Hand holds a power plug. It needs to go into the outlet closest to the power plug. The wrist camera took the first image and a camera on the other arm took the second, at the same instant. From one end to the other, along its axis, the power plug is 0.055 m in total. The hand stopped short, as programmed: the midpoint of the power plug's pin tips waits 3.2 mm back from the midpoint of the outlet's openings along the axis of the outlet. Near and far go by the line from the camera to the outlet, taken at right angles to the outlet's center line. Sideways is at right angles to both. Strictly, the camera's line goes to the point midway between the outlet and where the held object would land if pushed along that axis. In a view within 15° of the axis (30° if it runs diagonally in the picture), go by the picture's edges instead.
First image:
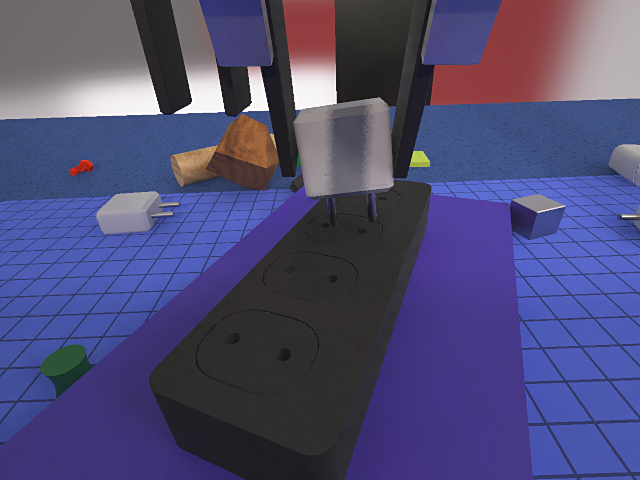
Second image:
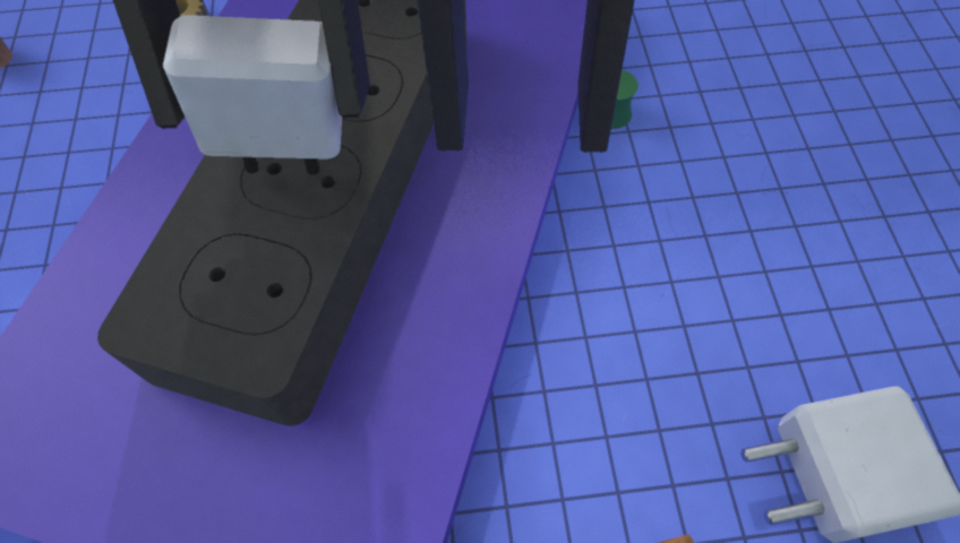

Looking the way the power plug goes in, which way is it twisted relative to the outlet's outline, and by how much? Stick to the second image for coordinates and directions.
Counterclockwise, 19°
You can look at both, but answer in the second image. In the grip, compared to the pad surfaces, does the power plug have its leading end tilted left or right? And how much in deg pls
left, 8°
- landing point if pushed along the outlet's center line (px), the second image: (285, 175)
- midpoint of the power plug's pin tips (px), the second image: (283, 169)
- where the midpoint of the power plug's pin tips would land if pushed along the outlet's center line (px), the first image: (353, 228)
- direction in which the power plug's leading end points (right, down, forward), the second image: [-0.10, 0.45, 0.89]
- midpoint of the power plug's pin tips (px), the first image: (353, 222)
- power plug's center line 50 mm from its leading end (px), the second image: (252, 55)
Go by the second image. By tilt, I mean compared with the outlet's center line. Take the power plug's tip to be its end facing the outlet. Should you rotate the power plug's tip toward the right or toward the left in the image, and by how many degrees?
Toward the right, 5°
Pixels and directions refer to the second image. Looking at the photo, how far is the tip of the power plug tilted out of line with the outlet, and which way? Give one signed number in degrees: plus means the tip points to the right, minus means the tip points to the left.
-5°
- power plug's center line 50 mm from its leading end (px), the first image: (341, 119)
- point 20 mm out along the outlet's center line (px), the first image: (343, 191)
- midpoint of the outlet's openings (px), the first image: (343, 228)
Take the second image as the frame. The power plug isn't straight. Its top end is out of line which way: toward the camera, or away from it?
toward
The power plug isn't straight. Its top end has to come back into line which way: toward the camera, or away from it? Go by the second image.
away
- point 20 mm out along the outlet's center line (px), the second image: (284, 135)
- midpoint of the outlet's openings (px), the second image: (301, 175)
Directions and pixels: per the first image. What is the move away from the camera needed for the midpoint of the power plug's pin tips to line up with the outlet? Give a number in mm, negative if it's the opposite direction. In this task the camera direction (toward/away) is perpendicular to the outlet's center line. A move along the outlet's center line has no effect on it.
0
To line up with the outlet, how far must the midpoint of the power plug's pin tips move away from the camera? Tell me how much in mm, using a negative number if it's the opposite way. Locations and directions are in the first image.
0
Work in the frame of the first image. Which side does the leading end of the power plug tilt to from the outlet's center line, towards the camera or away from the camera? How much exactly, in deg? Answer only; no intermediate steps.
towards, 1°
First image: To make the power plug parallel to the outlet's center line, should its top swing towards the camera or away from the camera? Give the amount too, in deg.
towards, 1°
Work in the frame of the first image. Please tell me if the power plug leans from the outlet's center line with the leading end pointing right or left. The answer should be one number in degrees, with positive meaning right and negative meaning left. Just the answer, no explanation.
+6
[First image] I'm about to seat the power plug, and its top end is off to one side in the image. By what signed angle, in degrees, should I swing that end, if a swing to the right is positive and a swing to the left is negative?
6°
